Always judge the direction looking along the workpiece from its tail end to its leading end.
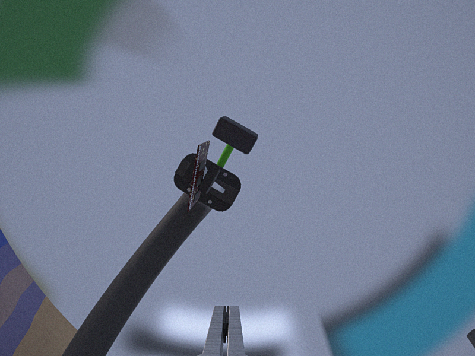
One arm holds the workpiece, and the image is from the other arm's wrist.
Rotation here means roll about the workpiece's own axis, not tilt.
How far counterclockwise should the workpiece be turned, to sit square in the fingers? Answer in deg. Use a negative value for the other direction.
17
